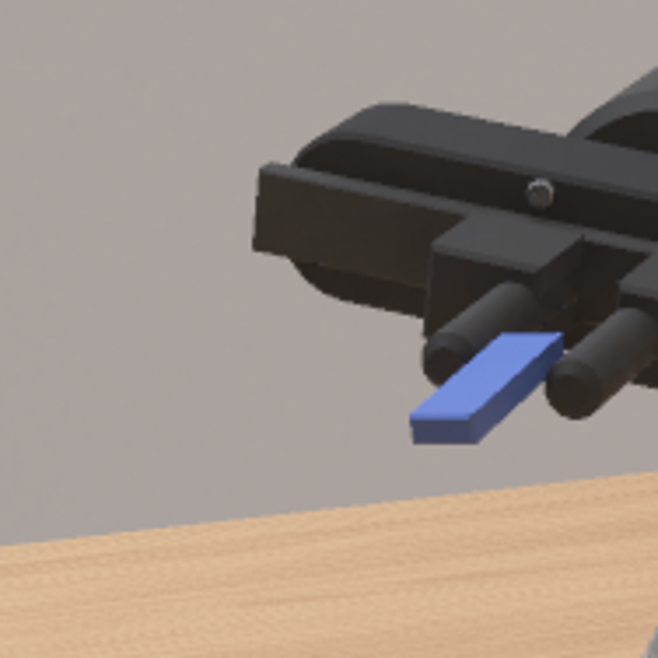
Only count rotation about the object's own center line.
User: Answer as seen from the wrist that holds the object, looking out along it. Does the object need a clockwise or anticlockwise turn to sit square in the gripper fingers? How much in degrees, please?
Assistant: Anticlockwise, 14°
